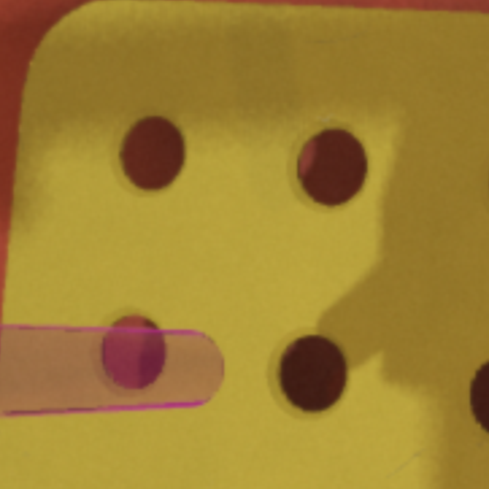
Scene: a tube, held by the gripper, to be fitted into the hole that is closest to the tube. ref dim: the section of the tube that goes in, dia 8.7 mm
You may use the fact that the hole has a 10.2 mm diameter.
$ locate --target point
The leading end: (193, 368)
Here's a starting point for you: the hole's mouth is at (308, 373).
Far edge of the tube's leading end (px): (163, 369)
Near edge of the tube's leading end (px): (224, 368)
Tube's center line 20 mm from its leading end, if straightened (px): (86, 369)
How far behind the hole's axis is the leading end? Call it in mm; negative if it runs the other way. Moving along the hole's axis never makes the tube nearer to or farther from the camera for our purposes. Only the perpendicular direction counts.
0.0
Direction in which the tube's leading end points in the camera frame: [0.30, 0.01, 0.95]
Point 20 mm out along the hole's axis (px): (228, 375)
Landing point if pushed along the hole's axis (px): (308, 367)
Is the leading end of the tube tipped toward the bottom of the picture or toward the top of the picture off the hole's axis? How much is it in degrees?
0°
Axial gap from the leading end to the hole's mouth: 27.5 mm
